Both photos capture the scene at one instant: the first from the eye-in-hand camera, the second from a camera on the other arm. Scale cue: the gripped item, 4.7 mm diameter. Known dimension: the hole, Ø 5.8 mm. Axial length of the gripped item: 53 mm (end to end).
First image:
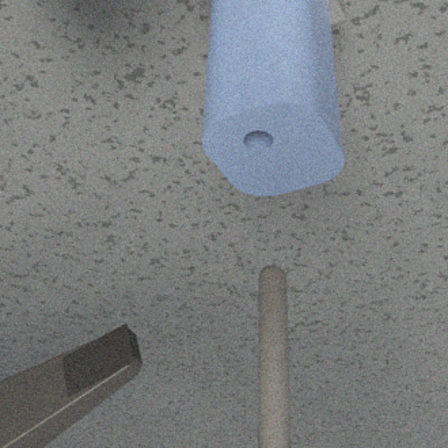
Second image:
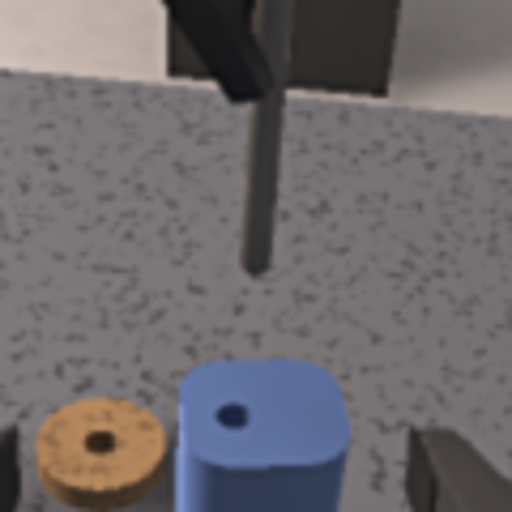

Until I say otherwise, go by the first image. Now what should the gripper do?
Shift the gripped item 2.4 mm to the left and 1.0 mm nearer to the camera. Then slide it straight in.
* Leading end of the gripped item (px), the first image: [272, 266]
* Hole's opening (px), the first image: [258, 140]
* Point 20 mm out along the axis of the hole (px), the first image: [258, 228]
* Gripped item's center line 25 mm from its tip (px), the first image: [274, 418]
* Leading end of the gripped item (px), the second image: [254, 273]
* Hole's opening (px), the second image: [233, 416]
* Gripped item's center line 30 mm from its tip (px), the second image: [268, 86]
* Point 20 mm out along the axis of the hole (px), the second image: [239, 318]
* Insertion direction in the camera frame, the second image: [-0.03, 0.76, 0.65]
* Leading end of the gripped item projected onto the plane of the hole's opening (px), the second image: [244, 408]
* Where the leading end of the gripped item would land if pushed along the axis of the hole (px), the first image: [270, 144]
